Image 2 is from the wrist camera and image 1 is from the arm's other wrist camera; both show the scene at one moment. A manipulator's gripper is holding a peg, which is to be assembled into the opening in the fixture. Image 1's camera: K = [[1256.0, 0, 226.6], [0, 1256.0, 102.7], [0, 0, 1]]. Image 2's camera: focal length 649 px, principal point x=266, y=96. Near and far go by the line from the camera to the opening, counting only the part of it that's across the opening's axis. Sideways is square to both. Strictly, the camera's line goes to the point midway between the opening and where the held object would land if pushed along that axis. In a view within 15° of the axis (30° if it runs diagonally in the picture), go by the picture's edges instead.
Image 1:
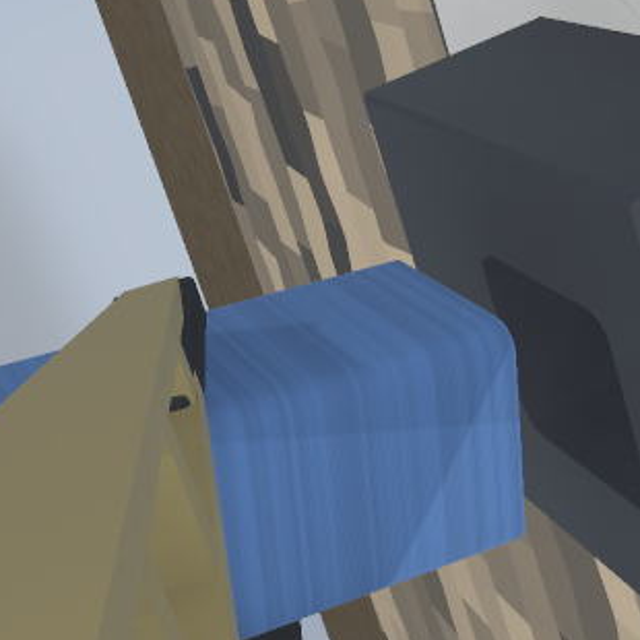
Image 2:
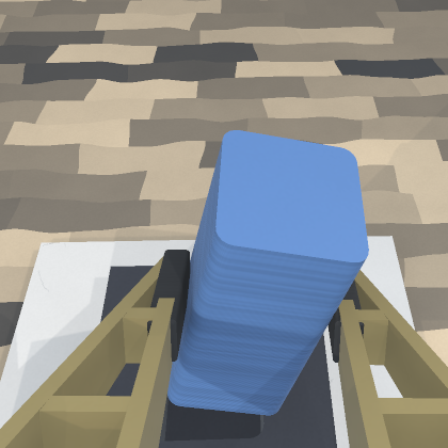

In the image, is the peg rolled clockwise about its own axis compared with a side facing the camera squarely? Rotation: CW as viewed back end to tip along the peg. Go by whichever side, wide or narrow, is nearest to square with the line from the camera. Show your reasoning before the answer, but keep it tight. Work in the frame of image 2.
Across its tip, its midline runs from x=172, y=347 to x=280, y=360
Square to the camera, that would run from x=176, y=332 to x=278, y=376
So it's rolled about 18° anticlockwise
=> no
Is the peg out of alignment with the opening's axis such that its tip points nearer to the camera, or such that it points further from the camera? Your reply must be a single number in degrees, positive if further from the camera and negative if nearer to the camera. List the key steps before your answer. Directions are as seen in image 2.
Tip at x=227, y=354
50 mm back along its center line: x=278, y=225
If it were straight, that would be at x=221, y=207
The difference has a component of 17.4 px nearer to the camera
At about 4.17 px/mm, that's 17.4 / 4.17 = 4.2 mm
Its back end leans asin(4.2 / 50) = 5° that way, so its tip points further from the camera
=> 5
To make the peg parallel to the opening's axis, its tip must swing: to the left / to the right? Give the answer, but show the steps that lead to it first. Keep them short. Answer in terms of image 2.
Tip at x=227, y=354
50 mm back along its center line: x=278, y=225
If it were straight, that would be at x=221, y=207
The difference has a component of 55.3 px to the right
At about 5.44 px/mm, that's 55.3 / 5.44 = 10.2 mm
Its back end leans asin(10.2 / 50) = 12° that way, so its tip points to the left
=> right
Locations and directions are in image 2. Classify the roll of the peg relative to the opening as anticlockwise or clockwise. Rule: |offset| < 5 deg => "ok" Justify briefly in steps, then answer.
Across its tip, its midline runs from x=172, y=347 to x=280, y=360
Matched to the opening, that would run from x=172, y=349 to x=280, y=358
So it's rolled about 2° clockwise
=> ok
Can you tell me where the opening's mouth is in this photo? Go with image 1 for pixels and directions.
x=561, y=377
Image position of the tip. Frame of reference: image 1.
x=453, y=392
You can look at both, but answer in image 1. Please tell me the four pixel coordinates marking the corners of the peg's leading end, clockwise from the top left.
x=388, y=253, x=514, y=327, x=526, y=549, x=403, y=445
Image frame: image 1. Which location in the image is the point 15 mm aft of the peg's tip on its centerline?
x=335, y=429
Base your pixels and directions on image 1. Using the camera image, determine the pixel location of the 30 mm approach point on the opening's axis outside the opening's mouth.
x=336, y=493
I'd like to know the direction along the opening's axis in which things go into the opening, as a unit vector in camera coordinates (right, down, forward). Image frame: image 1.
[0.90, -0.38, 0.24]
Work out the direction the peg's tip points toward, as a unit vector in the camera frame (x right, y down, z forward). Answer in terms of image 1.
[0.92, -0.19, 0.35]
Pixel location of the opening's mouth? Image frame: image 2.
x=209, y=384
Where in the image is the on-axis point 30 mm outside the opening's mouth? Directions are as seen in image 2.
x=204, y=313
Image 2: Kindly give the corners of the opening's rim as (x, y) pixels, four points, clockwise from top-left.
x=160, y=337, x=260, y=335, x=264, y=437, x=150, y=441
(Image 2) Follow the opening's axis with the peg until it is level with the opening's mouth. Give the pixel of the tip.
x=228, y=383
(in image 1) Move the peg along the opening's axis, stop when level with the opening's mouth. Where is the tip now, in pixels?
x=551, y=342
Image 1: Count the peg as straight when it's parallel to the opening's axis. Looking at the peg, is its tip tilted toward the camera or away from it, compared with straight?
away
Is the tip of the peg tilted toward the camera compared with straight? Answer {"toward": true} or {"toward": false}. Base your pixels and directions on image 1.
{"toward": false}
